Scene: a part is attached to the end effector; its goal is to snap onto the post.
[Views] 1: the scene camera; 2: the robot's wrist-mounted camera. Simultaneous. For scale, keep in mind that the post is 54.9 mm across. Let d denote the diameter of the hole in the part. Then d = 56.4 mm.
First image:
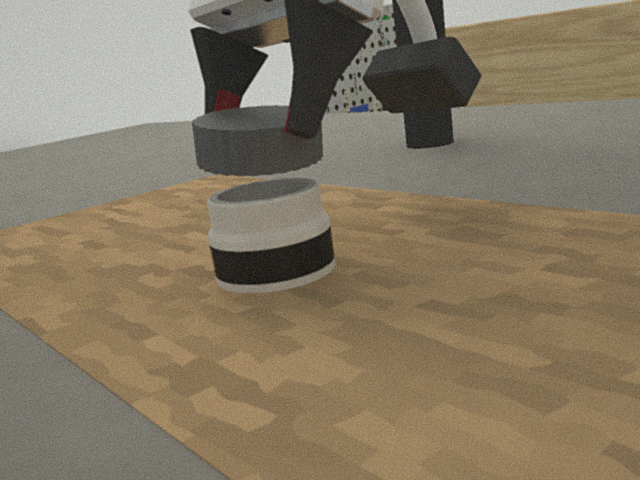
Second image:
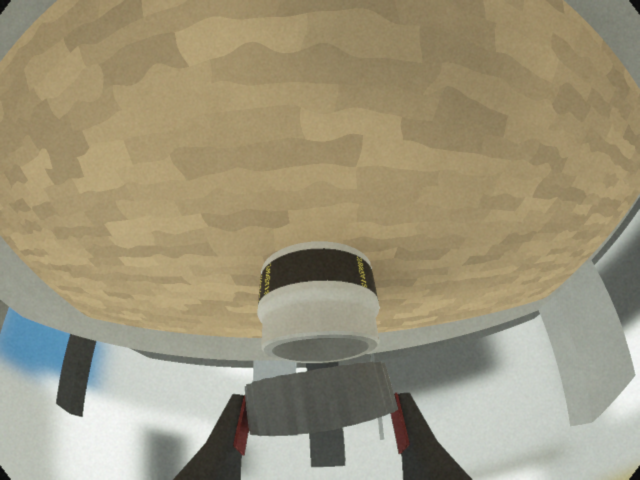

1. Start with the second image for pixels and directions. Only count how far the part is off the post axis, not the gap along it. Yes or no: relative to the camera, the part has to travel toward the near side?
No
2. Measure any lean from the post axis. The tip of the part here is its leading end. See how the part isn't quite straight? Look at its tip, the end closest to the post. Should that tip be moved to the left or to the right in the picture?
Right
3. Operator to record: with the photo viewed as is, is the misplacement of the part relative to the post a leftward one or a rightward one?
Leftward
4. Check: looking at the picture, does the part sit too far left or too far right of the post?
Too far left
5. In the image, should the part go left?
No
